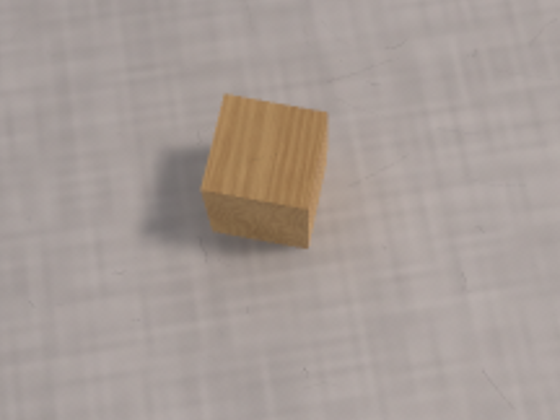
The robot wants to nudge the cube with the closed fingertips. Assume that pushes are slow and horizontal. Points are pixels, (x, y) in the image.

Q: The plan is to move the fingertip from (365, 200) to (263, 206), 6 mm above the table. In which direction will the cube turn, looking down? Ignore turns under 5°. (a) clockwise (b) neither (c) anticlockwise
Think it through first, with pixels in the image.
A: In the image, it goes mostly left.
The center of mass is at (267, 174). Projected to the push's height, it's at (269, 189).
The push's line passes below the center of mass.
Pushing left, below the center of mass, turns it clockwise.
Answer: a
